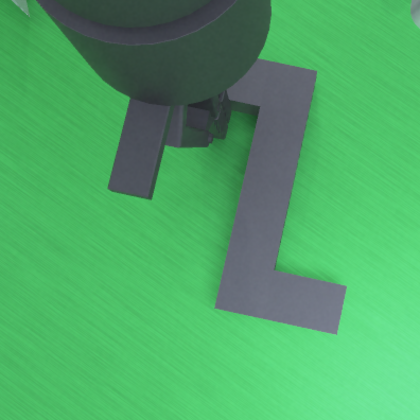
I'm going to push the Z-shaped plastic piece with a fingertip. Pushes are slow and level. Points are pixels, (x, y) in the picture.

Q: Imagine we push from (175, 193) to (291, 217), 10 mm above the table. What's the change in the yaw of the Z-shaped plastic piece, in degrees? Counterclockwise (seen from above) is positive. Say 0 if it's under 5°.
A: 15
